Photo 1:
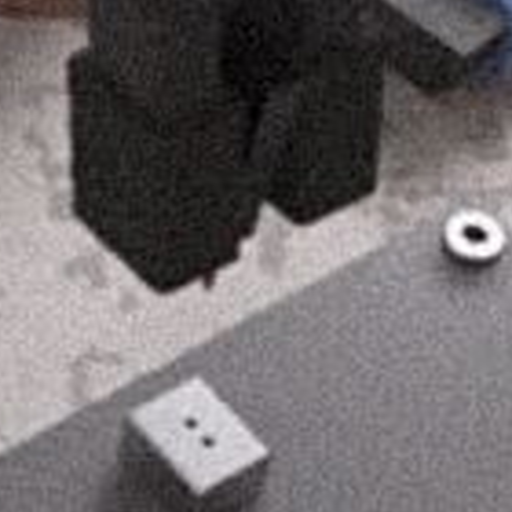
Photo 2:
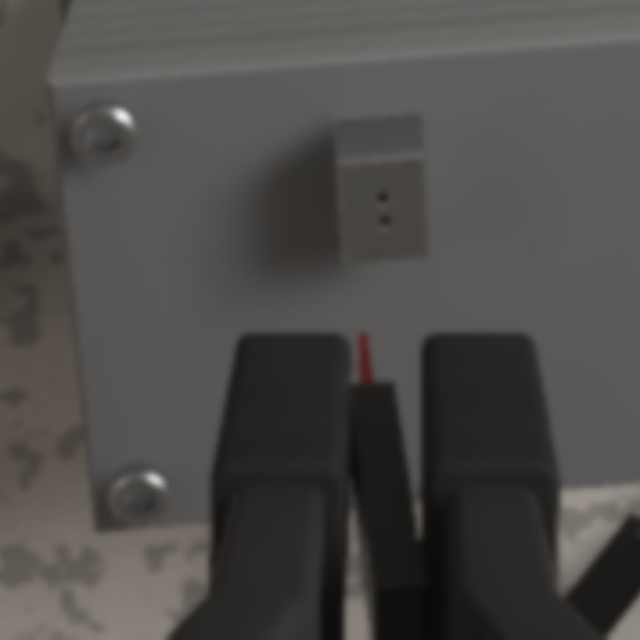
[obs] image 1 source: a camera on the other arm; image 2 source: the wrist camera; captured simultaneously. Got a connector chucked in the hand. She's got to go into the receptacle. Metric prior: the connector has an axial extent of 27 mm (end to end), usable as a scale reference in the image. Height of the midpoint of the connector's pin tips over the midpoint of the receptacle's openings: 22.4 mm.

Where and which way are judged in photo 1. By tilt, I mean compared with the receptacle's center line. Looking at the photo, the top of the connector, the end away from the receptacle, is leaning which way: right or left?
right
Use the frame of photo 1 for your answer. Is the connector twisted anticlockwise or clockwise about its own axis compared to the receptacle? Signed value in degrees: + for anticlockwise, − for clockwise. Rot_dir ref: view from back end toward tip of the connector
-4
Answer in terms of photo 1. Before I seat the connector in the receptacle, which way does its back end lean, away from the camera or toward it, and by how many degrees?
Away from the camera, by 3 degrees.
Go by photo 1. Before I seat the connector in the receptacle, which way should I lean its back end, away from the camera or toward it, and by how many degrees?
Toward the camera, by 3 degrees.
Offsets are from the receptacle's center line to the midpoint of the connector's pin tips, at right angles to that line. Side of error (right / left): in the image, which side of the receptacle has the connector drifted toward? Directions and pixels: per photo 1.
Left
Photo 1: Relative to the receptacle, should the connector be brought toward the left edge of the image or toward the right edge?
It should be brought toward the right edge.
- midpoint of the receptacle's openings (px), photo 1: [199, 432]
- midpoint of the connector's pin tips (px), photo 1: [198, 278]
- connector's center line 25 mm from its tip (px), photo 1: [260, 77]
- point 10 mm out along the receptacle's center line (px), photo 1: [216, 368]
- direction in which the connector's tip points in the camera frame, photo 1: [-0.06, 0.65, 0.75]
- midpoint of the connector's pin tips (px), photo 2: [362, 351]
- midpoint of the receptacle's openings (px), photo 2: [383, 210]
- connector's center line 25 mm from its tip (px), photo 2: [397, 607]
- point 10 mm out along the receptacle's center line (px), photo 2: [388, 277]
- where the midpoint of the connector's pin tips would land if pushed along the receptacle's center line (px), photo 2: [355, 191]
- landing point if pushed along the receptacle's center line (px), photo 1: [162, 427]
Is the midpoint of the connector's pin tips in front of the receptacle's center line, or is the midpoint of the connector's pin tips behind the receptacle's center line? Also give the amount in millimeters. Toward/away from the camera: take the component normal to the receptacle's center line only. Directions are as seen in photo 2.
in front, 2.3 mm
